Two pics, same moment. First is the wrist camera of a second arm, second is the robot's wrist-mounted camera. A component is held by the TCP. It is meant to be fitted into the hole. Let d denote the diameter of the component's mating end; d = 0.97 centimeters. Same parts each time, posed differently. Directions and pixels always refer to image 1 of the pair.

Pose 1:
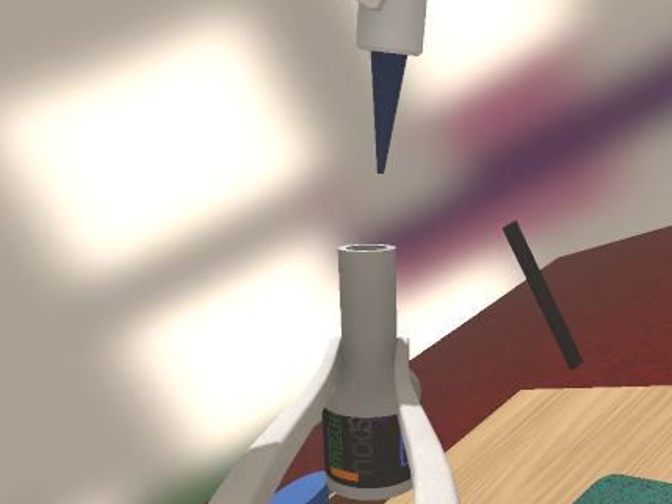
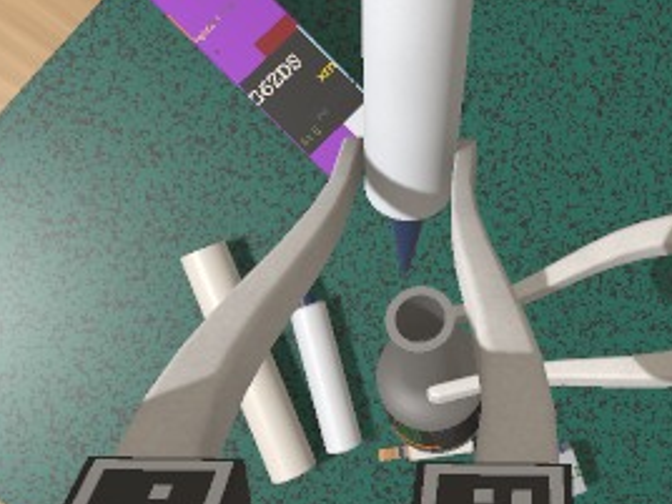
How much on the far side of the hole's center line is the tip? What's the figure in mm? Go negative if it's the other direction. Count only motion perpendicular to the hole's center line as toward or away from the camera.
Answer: 0.2
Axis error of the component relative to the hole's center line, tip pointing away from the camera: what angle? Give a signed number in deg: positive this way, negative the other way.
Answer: 9
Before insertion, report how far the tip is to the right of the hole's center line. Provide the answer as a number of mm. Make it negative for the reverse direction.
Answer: 4.5
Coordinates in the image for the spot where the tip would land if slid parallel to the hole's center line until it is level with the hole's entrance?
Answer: (382, 247)

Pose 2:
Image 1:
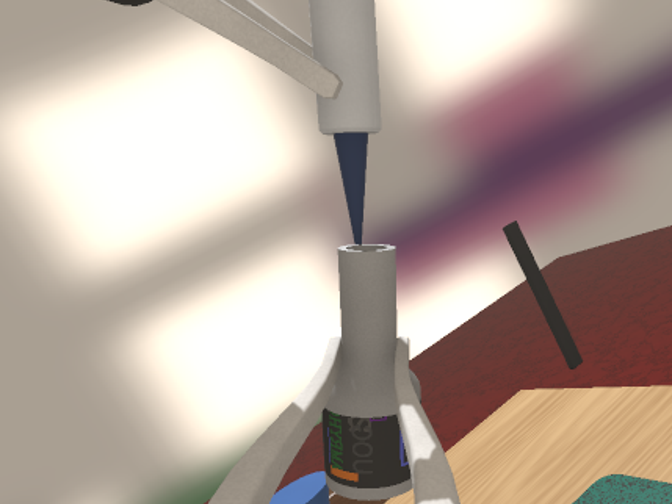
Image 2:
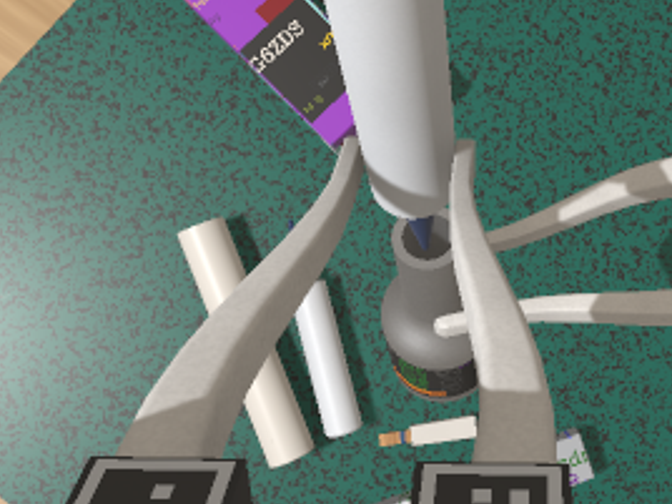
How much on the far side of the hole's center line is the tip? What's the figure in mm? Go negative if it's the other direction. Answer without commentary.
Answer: 1.5
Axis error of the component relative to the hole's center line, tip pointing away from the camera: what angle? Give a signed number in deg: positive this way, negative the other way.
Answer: -1
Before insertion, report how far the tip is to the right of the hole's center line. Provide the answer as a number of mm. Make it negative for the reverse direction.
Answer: -2.4
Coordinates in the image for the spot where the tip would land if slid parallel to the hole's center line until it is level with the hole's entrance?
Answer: (358, 247)

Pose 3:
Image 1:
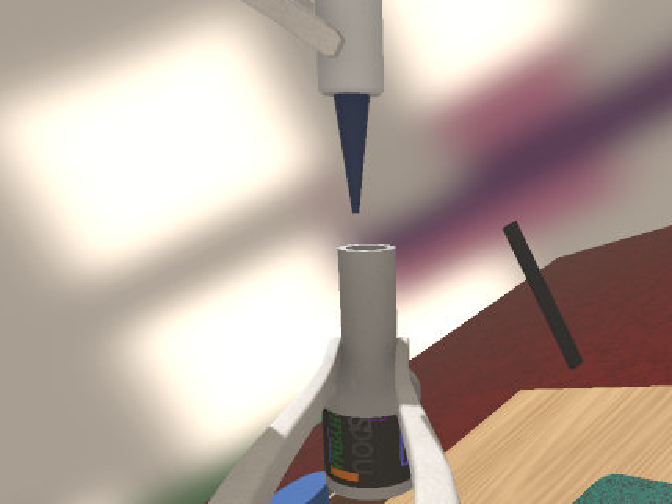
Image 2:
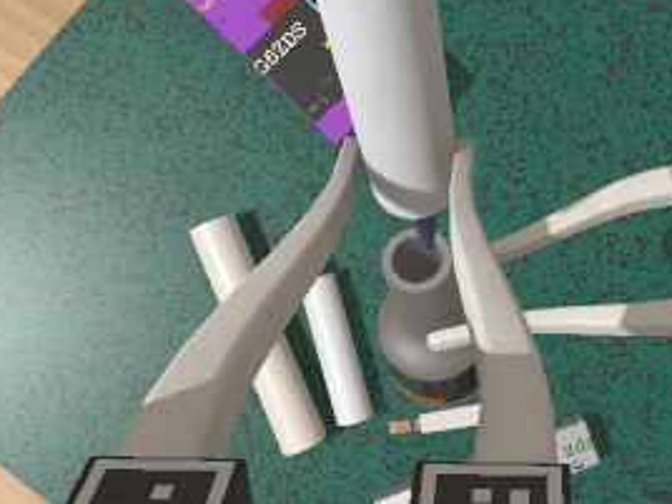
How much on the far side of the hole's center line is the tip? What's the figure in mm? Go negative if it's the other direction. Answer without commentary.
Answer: -3.1
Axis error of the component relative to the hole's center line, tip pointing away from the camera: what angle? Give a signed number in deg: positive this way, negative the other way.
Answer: 0
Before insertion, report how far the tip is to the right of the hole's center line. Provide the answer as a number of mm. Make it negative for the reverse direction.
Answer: -2.8
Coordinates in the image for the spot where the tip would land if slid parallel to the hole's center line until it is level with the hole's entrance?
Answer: (357, 249)
